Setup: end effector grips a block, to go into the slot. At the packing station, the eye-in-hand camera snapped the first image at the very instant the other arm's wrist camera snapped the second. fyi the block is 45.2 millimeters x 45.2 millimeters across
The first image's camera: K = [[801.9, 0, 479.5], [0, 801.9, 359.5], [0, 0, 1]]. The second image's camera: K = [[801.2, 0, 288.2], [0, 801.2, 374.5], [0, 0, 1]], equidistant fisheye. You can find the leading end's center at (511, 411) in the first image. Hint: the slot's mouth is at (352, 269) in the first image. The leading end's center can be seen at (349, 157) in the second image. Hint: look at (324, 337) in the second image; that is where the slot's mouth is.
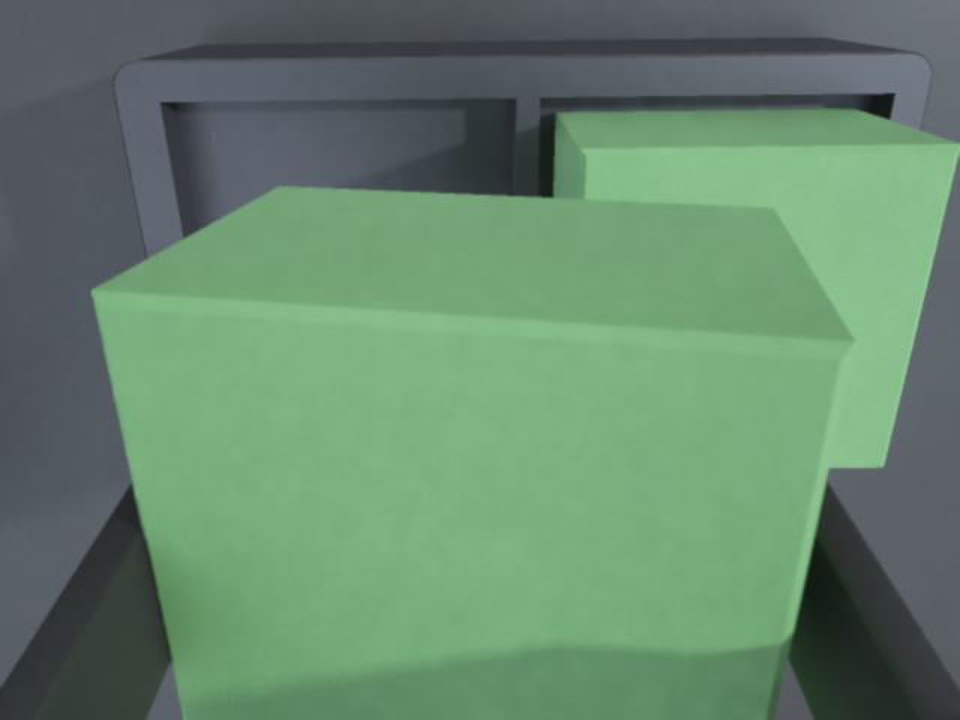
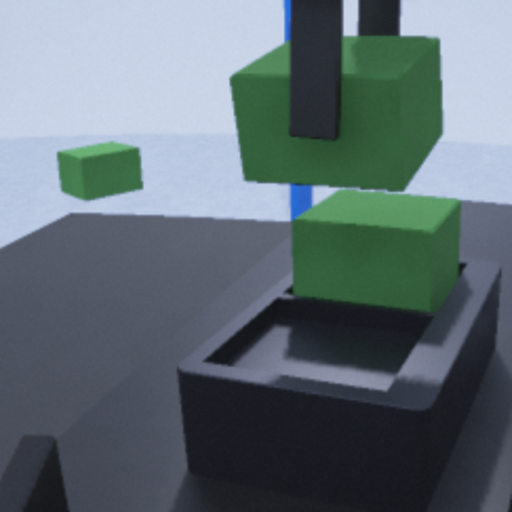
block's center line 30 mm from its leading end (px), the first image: (450, 613)
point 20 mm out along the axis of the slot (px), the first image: (332, 318)
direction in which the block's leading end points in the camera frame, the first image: [0.18, -0.41, 0.89]
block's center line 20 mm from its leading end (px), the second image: (343, 90)
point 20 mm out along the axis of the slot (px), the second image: (324, 270)
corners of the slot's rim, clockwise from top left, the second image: (201, 362), (277, 297), (434, 316), (386, 391)
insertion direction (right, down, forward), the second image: [0.03, 0.90, 0.44]
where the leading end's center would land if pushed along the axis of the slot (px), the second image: (349, 309)
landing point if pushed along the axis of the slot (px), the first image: (497, 266)
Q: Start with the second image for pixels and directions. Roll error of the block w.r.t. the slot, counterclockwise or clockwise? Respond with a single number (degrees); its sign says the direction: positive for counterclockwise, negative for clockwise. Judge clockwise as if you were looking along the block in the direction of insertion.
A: -1
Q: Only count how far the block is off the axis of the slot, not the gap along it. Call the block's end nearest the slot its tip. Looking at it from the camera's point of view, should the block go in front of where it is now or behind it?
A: front
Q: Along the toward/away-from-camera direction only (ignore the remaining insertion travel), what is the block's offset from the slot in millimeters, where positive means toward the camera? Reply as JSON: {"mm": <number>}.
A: {"mm": -21.6}
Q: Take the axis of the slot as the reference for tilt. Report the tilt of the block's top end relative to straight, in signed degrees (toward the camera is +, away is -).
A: +10°
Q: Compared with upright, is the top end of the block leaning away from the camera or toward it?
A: toward
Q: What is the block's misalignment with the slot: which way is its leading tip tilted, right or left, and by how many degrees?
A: Right, 4 degrees
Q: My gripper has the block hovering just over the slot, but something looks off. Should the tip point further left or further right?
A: Further left.
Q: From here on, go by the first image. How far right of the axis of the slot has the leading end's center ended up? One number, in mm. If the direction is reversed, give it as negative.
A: 22.3
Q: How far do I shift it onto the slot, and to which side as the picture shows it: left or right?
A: 22.3 mm to the left
